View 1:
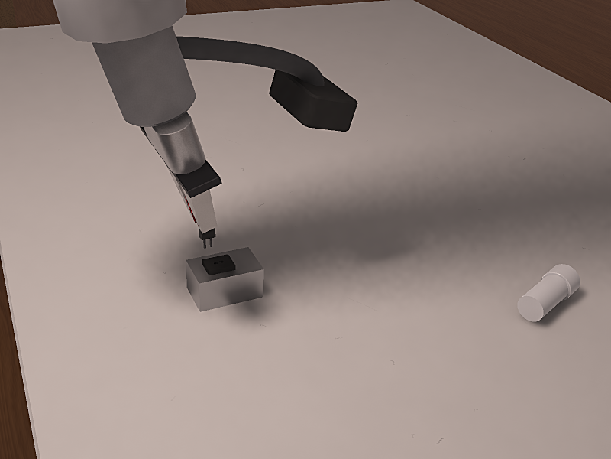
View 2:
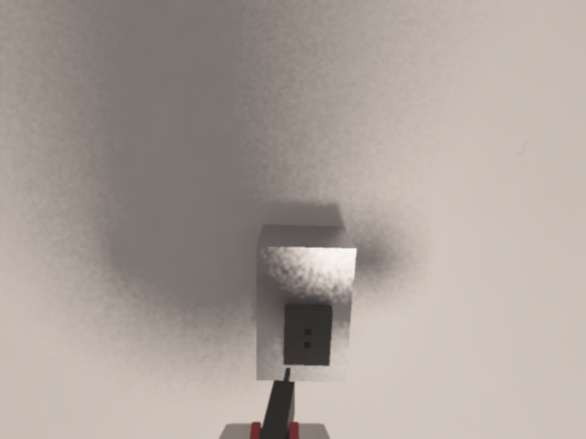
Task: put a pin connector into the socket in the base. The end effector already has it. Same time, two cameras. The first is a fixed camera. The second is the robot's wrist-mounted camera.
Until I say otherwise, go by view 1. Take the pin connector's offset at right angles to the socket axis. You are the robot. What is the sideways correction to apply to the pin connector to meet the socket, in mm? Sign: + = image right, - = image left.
+7.9 mm
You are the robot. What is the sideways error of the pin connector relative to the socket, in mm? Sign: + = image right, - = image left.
-7.9 mm
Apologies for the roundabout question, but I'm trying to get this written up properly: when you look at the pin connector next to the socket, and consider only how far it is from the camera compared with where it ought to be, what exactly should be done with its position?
Move it closer to the camera
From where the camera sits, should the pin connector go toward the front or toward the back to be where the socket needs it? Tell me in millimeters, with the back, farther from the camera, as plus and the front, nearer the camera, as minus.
-3.9 mm
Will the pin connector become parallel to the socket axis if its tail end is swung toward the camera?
Yes
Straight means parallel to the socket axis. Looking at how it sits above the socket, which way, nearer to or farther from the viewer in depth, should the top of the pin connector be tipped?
Toward the viewer
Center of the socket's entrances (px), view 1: (218, 262)
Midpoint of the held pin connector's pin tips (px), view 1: (208, 247)
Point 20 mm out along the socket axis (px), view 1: (218, 240)
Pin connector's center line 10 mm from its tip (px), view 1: (207, 235)
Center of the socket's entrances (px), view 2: (307, 338)
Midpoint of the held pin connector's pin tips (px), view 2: (288, 376)
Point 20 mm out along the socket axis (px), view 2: (310, 378)
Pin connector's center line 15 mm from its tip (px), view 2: (281, 413)
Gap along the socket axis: 11.5 mm
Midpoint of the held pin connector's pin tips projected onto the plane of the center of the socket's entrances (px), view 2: (289, 354)
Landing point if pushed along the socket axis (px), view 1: (208, 259)
